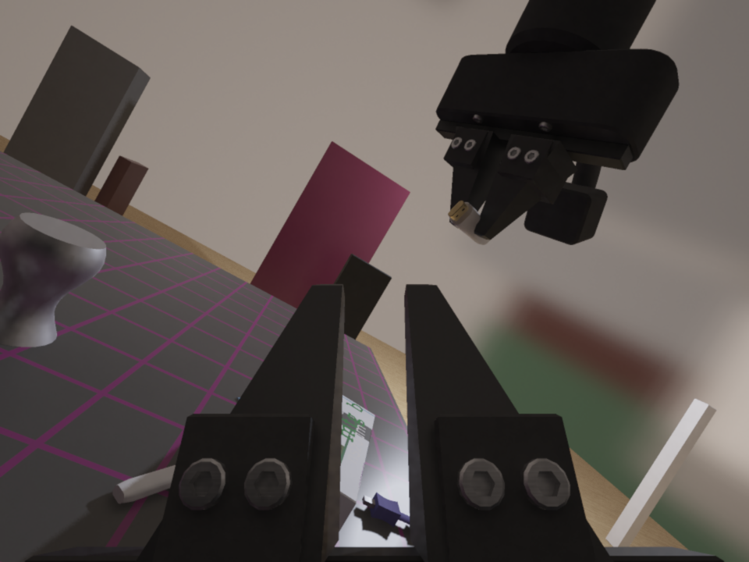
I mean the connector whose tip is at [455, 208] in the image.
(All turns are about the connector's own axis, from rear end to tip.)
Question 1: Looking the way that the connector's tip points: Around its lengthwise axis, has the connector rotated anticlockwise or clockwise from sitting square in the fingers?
Anticlockwise

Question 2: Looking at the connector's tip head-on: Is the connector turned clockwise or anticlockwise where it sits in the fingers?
Clockwise
